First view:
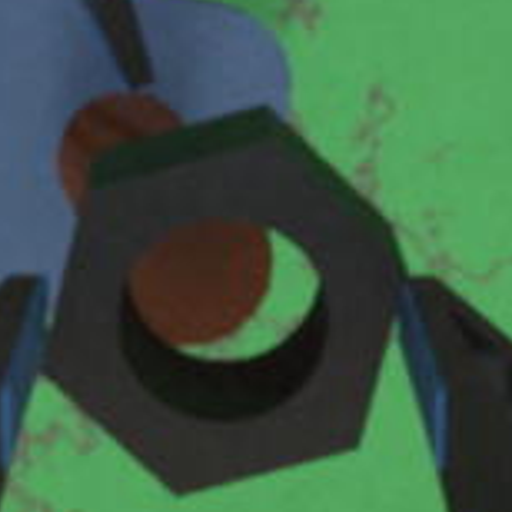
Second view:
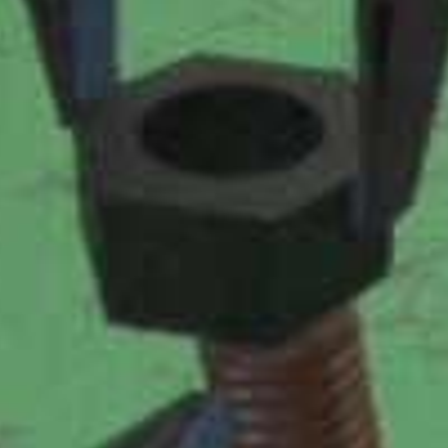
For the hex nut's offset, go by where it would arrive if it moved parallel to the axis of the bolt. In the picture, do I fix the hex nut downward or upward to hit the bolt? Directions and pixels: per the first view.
Fix it downward in the picture.

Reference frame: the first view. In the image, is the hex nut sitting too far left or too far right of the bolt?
Right

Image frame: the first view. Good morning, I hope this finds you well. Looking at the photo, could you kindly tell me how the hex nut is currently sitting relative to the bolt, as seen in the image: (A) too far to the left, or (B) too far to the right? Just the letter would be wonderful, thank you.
B

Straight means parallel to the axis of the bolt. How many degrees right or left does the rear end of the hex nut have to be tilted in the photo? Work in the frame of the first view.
11° right.

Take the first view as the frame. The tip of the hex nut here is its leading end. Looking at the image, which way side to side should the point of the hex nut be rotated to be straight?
Left

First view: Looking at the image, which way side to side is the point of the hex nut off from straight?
Right
